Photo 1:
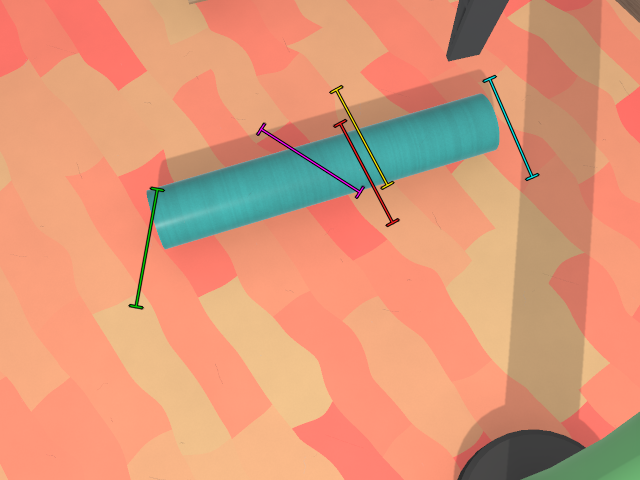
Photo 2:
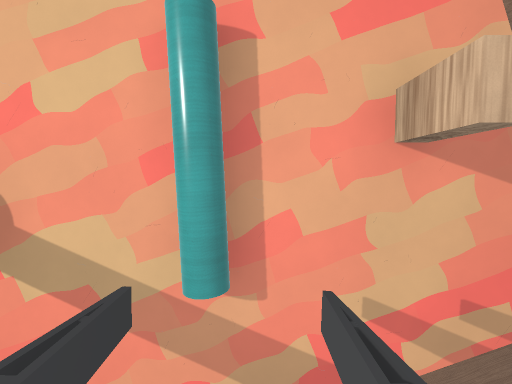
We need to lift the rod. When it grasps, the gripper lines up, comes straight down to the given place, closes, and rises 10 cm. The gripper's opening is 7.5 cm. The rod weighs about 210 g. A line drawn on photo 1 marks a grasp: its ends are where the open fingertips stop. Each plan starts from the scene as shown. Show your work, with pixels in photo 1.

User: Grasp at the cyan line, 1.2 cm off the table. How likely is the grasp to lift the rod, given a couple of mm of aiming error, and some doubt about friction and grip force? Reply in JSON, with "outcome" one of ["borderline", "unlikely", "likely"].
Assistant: Open fingertips: (489, 78) and (532, 176)
Way in: clear.
Between the pads: nothing. They close 0.7 cm to the side of it.
Answer: {"outcome": "unlikely"}

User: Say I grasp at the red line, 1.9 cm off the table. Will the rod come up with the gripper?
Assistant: Open fingertips: (340, 123) and (392, 222)
Way in: clear.
The fingers overlap it by 1.8 cm from their tips.
Width at the pads: 3.9 cm
Once gripped, the pads press on it about 10° from head-on.
Weight: about 210 g
Center of mass: (325, 169), 2.3 cm horizontally from the middle of where it's gripped
The pads can hold that.
Answer: Yes
